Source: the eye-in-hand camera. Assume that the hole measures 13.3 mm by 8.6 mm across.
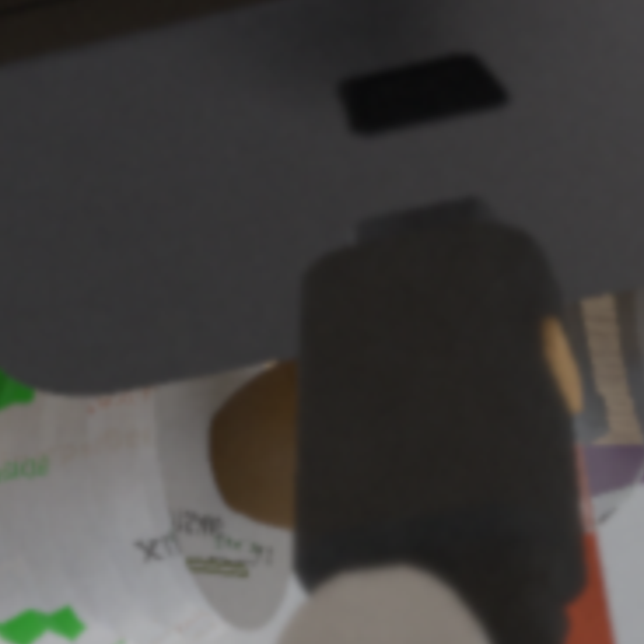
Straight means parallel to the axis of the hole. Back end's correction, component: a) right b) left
a

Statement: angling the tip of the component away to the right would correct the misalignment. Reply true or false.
false

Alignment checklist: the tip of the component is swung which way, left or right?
right

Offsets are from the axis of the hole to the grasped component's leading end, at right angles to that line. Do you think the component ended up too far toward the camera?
No

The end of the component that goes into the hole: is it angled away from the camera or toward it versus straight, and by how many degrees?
Away from the camera, 8.9°
